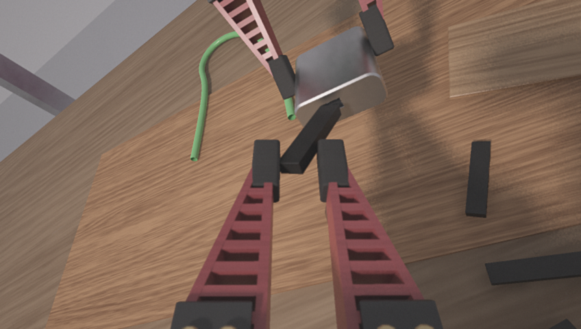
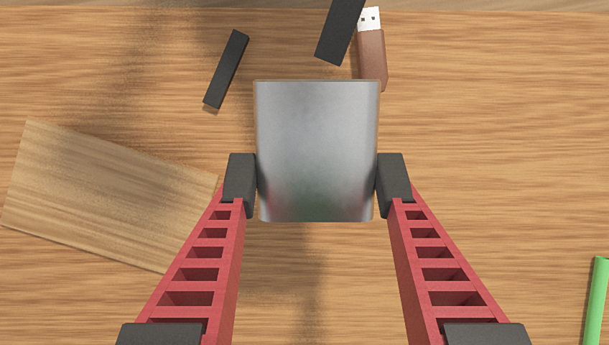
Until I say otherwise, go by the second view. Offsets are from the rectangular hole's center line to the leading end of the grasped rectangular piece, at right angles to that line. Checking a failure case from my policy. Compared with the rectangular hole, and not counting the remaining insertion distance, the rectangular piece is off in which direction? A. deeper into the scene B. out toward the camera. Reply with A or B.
B
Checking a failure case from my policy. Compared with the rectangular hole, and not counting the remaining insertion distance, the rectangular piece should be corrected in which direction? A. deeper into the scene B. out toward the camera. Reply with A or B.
A
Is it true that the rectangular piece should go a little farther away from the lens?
Yes
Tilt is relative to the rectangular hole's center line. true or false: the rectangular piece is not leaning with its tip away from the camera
false
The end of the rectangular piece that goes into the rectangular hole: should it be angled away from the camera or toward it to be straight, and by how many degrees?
Toward the camera, 15°
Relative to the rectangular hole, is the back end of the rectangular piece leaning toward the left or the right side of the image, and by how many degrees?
Toward the right side, 20 degrees
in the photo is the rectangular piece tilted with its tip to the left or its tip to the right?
left
